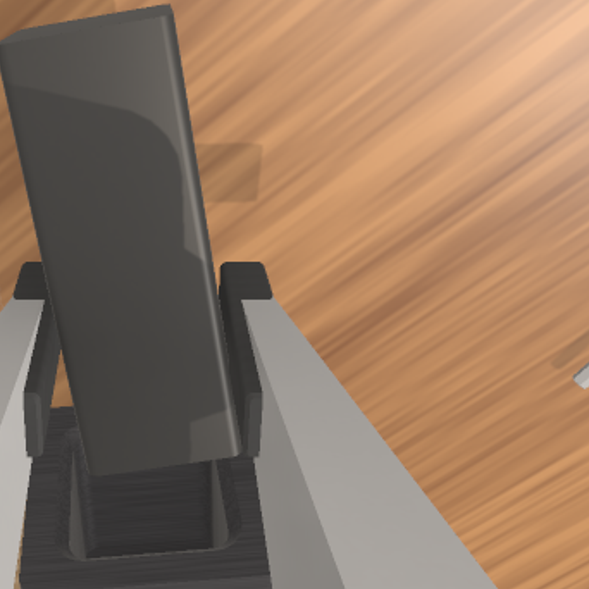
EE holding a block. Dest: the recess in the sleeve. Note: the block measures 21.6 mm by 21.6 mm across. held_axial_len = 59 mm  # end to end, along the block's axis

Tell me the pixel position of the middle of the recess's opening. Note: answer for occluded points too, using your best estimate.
[144, 480]

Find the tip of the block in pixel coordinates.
[163, 422]

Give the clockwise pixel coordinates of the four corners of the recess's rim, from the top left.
[71, 432], [210, 422], [230, 537], [67, 550]

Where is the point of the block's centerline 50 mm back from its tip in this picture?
[102, 93]

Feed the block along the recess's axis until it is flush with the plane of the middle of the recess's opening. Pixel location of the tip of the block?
[166, 482]

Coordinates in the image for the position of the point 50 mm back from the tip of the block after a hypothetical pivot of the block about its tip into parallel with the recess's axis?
[147, 107]

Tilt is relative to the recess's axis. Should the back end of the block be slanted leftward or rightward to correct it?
It should be slanted rightward.

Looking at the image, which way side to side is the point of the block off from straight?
Right

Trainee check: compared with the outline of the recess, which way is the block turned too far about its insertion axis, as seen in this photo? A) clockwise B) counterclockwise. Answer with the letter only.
A

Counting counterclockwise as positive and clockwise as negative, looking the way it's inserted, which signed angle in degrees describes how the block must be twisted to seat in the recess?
2°

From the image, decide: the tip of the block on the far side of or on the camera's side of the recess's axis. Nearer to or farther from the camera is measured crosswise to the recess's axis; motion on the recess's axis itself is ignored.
camera's side

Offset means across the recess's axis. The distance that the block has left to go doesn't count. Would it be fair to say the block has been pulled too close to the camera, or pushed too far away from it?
pulled

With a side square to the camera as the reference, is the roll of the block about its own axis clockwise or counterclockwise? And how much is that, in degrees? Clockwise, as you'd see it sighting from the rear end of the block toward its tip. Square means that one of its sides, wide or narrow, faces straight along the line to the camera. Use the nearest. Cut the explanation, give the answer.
clockwise, 5°

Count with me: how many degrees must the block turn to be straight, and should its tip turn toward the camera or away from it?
11 degrees, away from the camera.

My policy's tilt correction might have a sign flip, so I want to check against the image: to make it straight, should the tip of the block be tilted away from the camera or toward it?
The tip should be tilted away from the camera.
